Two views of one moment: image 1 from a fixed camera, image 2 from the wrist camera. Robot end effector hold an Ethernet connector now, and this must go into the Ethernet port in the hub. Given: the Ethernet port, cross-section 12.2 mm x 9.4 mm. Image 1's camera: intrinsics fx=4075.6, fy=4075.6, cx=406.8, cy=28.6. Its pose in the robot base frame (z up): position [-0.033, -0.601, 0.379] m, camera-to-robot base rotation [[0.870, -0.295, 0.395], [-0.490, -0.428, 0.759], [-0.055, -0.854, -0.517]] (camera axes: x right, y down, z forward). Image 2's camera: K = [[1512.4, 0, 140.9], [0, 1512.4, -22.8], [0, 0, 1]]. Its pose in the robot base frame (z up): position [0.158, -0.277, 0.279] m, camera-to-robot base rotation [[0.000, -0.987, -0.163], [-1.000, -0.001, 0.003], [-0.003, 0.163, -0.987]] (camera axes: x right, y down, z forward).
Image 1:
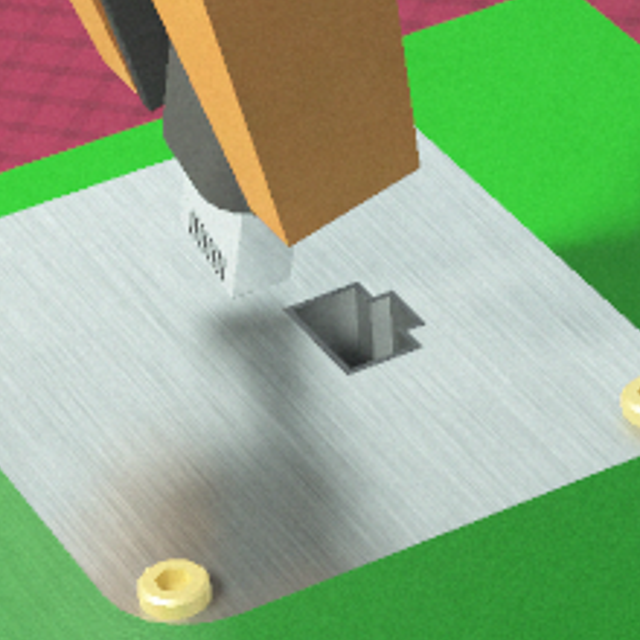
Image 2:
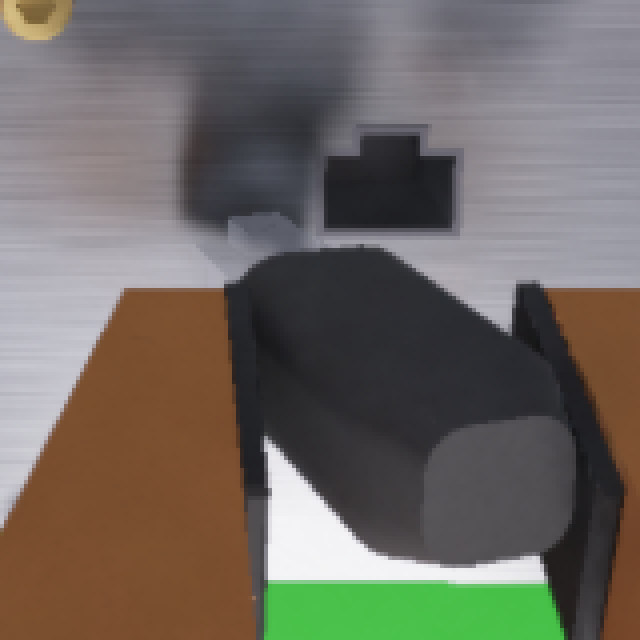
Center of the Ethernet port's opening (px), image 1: [352, 328]
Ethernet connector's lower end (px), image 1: [234, 250]
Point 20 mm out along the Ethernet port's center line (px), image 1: [339, 161]
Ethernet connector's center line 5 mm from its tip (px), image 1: [238, 217]
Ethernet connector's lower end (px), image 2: [251, 272]
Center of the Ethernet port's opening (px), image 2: [389, 192]
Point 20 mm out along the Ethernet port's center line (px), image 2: [428, 267]
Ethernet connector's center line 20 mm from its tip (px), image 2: [343, 353]
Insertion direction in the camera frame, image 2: [0.00, -0.16, 0.99]
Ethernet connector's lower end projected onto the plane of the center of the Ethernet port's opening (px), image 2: [248, 255]
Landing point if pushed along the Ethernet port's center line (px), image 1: [237, 285]

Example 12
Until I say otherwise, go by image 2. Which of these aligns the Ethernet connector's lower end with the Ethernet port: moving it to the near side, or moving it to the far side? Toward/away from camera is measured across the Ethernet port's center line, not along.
Near side

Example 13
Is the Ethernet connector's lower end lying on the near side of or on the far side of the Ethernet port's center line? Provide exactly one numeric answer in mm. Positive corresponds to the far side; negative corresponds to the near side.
1.5

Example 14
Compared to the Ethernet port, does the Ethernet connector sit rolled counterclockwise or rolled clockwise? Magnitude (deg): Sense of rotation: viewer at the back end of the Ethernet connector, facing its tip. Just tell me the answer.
0°

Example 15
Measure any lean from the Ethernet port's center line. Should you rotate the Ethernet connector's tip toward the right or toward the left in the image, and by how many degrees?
Toward the right, 17°

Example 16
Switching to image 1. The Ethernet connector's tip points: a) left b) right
a

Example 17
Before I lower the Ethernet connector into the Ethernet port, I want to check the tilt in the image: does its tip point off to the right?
No

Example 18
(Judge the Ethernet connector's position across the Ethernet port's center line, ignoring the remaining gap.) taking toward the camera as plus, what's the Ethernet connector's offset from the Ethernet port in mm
-9.2 mm

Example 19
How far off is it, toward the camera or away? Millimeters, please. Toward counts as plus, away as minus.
-9.2 mm
